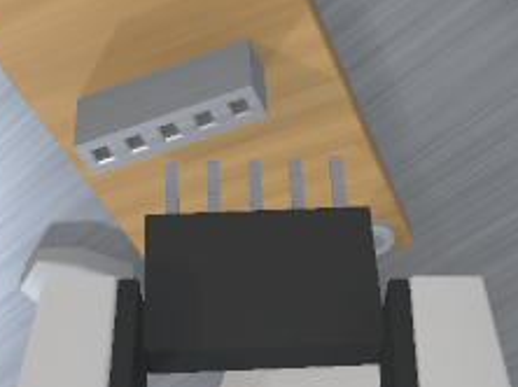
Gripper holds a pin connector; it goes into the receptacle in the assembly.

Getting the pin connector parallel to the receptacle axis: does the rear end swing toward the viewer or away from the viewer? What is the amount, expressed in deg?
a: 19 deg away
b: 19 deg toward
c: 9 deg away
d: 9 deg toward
d

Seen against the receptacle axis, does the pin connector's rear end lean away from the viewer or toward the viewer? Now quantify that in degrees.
Away, 9 deg

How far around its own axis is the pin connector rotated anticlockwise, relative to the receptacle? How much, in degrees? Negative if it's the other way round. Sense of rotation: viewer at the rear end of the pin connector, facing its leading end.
-22

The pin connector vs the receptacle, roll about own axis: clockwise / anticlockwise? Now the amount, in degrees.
Clockwise, 22 deg

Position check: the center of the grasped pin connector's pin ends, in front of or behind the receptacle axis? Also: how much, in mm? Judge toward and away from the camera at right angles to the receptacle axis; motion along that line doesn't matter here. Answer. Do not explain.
In front, 4.9 mm

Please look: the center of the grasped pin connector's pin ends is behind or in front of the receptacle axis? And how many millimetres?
In front, 4.9 mm

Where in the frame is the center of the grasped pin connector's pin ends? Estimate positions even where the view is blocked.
[254, 163]

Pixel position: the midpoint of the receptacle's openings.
[169, 132]

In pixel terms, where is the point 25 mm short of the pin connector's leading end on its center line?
[264, 340]

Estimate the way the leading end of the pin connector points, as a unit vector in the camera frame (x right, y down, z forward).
[-0.05, -0.86, 0.51]

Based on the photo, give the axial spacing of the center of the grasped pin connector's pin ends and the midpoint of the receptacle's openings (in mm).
11.5 mm

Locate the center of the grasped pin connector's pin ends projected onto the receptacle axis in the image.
[168, 192]

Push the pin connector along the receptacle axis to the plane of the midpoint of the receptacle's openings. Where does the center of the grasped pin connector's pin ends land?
[250, 102]

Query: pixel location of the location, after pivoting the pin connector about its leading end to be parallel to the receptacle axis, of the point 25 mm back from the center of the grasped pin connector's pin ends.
[264, 321]
